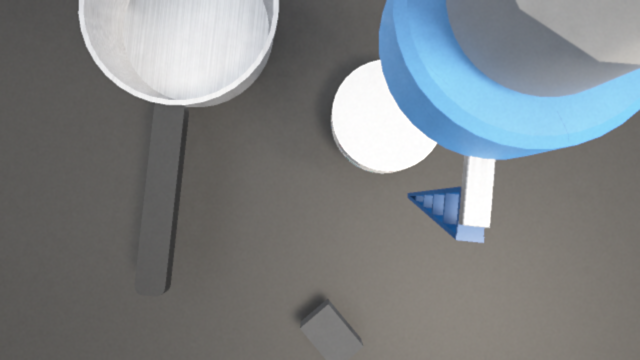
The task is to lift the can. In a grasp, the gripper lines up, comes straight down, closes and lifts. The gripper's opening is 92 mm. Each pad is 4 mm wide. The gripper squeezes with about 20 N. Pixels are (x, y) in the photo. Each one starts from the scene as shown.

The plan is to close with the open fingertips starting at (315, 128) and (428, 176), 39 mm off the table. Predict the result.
The fingers miss it, and close on air.

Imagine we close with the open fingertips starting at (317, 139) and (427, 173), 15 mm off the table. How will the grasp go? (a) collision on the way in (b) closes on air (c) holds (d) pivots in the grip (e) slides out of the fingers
e

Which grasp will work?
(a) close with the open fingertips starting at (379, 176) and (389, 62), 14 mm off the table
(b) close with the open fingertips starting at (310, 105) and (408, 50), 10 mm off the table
(a)

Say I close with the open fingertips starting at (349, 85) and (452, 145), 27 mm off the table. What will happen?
A finger hits the can on the way in.

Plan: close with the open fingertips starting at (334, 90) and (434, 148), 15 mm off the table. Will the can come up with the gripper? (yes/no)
yes

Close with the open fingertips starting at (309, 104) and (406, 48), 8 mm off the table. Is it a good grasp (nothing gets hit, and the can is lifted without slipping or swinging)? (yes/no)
no
